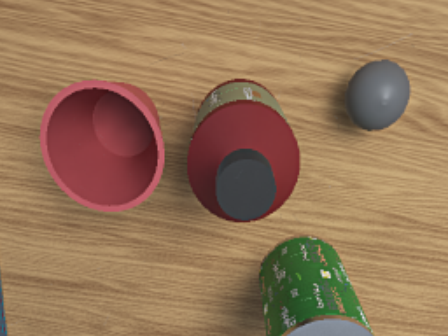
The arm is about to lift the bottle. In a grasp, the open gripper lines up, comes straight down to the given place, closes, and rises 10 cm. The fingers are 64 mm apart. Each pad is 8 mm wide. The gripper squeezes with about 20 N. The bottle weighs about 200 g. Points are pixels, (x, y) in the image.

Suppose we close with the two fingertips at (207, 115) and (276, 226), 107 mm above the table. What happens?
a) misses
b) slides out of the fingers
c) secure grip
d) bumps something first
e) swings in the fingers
c
